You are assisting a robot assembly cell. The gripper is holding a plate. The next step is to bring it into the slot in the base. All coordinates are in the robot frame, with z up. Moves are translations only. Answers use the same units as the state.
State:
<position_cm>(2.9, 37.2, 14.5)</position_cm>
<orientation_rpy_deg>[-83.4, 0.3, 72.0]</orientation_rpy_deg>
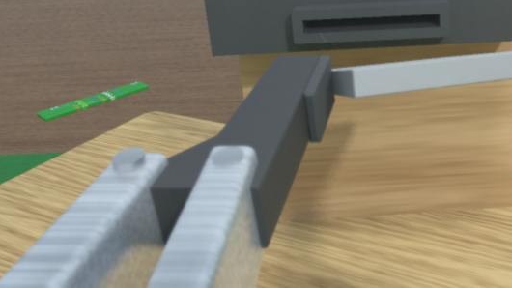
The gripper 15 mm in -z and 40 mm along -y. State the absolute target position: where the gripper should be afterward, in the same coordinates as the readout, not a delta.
(2.9, 33.2, 13.0)
